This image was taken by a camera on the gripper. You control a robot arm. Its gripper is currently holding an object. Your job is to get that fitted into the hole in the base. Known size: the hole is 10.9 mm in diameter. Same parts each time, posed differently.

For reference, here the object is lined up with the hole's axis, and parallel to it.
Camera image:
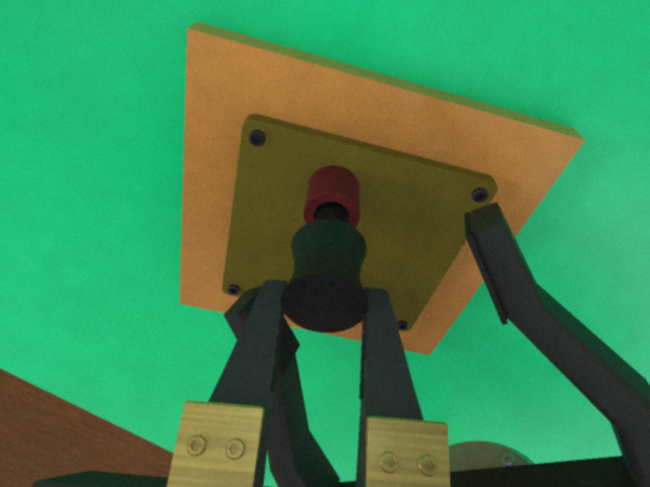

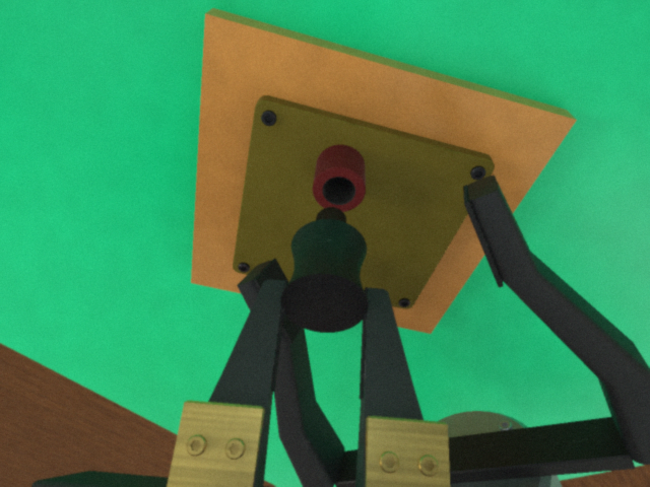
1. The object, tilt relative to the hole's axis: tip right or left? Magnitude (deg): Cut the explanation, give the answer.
0°
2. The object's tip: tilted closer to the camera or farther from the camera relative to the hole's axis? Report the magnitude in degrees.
0°
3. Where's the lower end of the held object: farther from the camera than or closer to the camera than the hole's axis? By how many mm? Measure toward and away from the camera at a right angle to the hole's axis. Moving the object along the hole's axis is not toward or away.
1.5 mm farther
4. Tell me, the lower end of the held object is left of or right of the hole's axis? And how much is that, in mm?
1.8 mm left
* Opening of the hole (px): [338, 191]

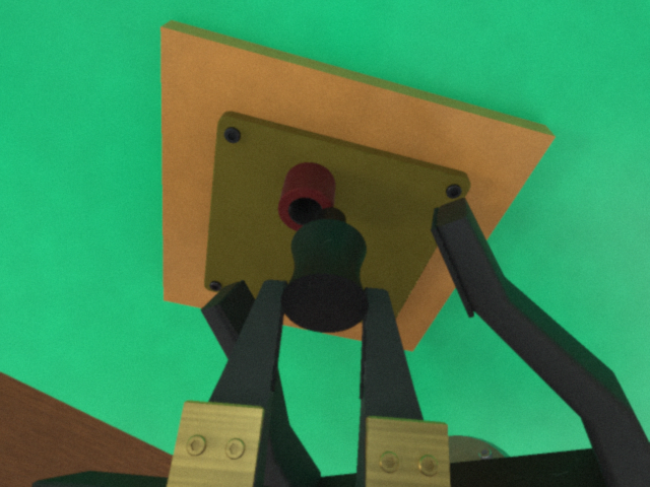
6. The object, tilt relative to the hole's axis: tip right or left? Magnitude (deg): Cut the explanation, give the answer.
0°
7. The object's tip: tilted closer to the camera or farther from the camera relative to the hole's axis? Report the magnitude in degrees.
0°
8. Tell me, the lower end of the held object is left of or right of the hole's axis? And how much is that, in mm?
8.5 mm right
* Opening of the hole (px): [305, 212]

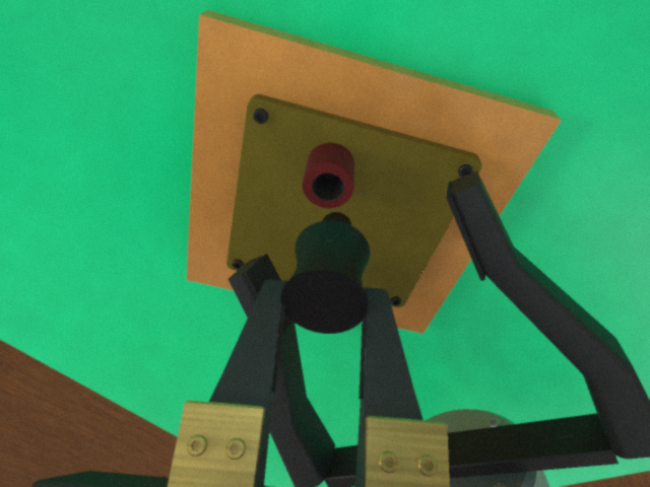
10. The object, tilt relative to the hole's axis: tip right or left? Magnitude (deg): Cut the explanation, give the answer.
2° right
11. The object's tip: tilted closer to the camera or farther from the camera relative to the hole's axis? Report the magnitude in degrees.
3° farther
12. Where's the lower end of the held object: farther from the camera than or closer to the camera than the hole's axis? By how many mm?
2.6 mm farther
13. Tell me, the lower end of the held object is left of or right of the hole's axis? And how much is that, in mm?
4.3 mm right
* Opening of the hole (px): [327, 187]

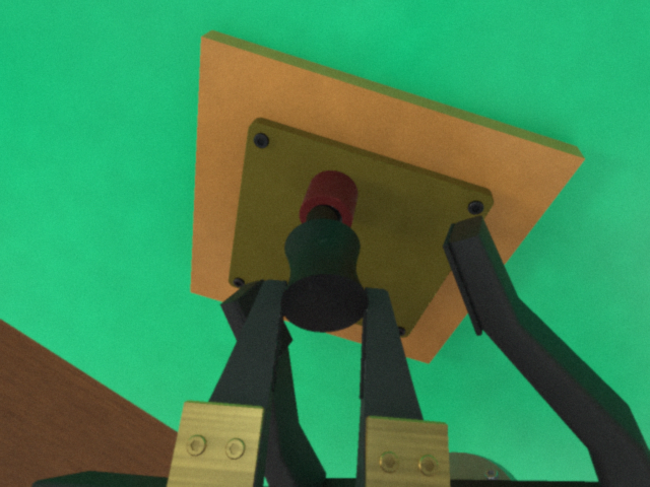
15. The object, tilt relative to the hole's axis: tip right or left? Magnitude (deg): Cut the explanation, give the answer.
11° left
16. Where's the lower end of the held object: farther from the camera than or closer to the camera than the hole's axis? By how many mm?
4.2 mm closer
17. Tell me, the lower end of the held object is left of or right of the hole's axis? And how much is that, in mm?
1.5 mm left
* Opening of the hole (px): [325, 218]

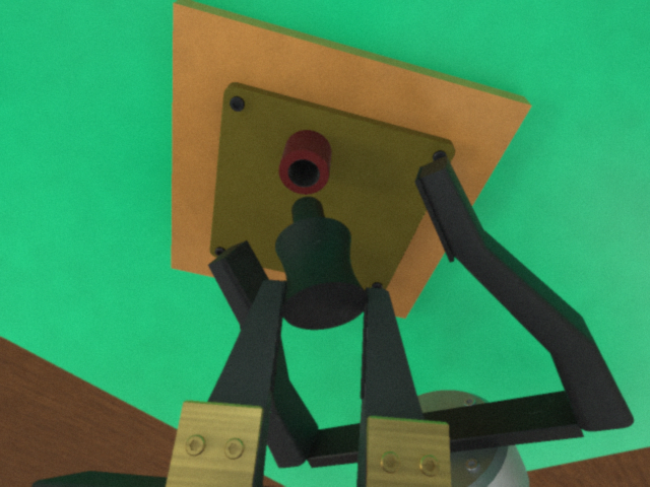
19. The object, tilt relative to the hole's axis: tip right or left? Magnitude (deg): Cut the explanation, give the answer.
14° left
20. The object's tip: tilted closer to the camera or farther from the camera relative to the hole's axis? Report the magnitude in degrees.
7° closer
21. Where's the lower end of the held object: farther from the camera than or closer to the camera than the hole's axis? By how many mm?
2.7 mm closer
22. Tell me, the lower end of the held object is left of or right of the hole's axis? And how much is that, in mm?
2.8 mm right
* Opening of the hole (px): [303, 173]
